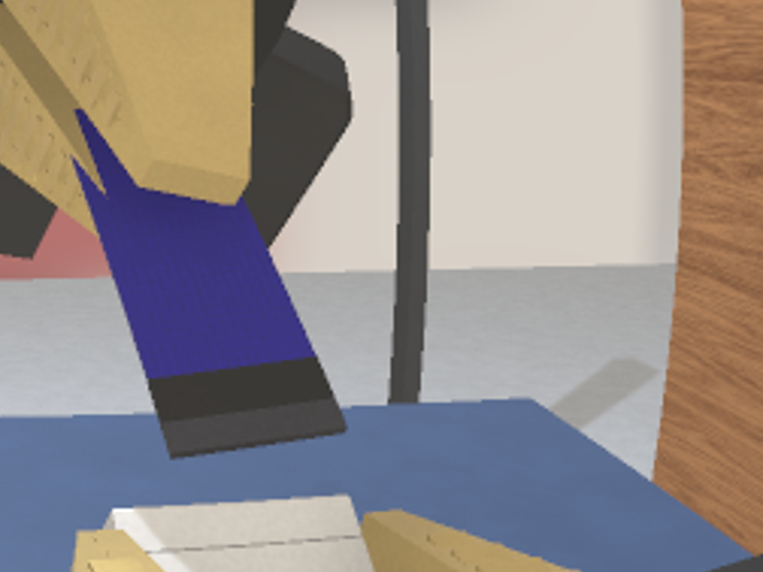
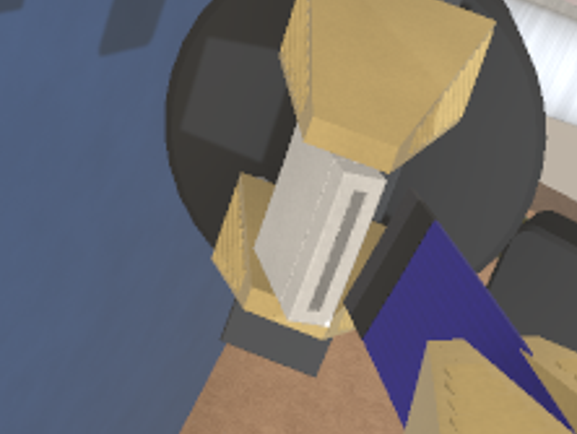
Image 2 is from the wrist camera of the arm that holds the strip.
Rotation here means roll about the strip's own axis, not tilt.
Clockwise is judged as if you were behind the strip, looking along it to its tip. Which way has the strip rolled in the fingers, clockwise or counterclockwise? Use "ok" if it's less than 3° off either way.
clockwise
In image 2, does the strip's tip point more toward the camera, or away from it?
away
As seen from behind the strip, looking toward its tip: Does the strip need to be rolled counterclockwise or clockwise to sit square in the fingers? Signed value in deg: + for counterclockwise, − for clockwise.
21
